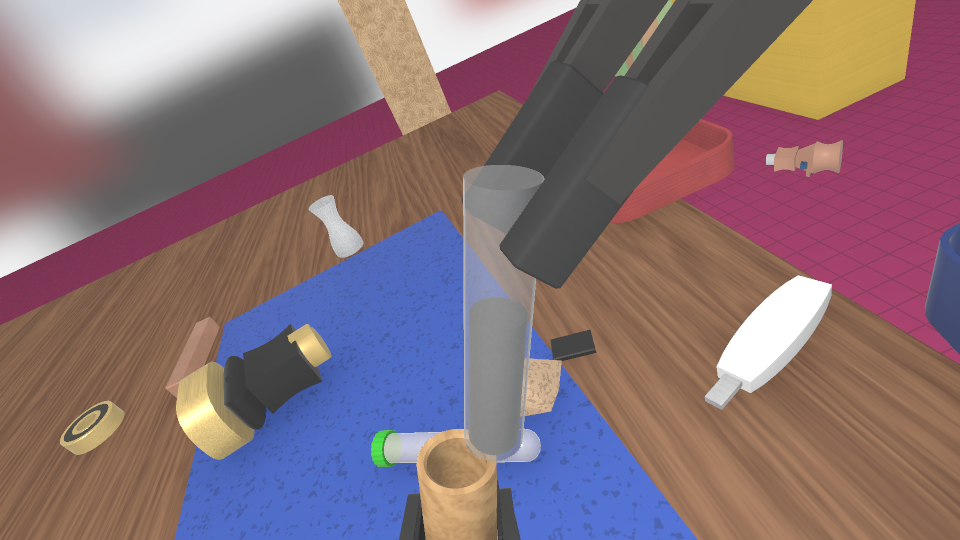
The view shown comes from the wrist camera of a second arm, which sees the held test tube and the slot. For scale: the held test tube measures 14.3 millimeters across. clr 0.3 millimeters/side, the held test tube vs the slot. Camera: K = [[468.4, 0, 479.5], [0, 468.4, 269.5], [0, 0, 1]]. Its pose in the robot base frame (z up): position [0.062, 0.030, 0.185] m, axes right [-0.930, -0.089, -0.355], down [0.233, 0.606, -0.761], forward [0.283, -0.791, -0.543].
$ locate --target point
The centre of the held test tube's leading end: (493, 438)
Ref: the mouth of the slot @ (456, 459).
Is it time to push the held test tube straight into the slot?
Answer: No. Move the held test tube 9.2 mm left and 1.4 mm toward the camera. Then push it straight in.

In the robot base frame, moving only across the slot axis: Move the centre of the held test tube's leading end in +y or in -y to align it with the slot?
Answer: +y

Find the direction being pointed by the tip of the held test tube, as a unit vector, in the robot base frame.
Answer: [0.35, 0.14, -0.92]

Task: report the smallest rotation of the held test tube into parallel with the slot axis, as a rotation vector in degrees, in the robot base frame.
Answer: [1, 2, 1]

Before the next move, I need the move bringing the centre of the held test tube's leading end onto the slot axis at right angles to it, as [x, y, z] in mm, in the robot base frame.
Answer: [8.3, 2.6, 3.3]

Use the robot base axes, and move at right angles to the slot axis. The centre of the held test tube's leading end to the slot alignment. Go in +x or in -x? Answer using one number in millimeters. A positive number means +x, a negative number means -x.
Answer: 8.3

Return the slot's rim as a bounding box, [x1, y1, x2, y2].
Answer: [426, 436, 486, 485]

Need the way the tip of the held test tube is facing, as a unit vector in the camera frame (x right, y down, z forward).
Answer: [-0.01, 0.87, 0.49]

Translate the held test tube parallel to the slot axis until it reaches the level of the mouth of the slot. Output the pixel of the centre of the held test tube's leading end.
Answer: (493, 453)
